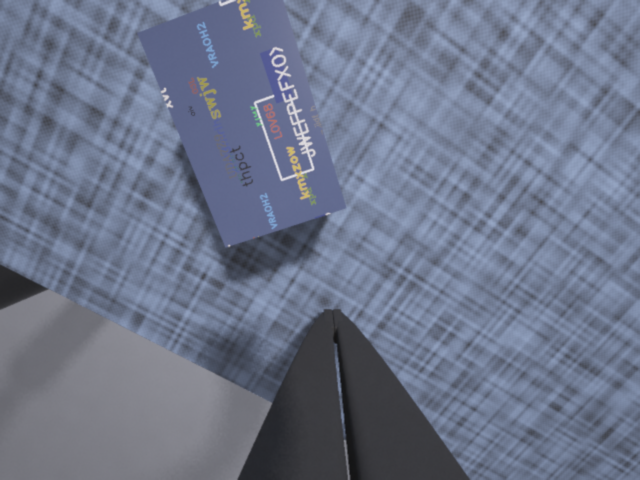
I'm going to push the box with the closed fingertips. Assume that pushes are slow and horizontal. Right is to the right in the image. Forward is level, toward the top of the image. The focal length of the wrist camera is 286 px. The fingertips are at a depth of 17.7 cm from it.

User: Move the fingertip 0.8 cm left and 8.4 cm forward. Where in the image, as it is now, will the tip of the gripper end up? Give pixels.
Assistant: (319, 178)

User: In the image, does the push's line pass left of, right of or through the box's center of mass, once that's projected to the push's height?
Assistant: Right of it

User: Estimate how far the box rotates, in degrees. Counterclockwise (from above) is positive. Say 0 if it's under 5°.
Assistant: 8
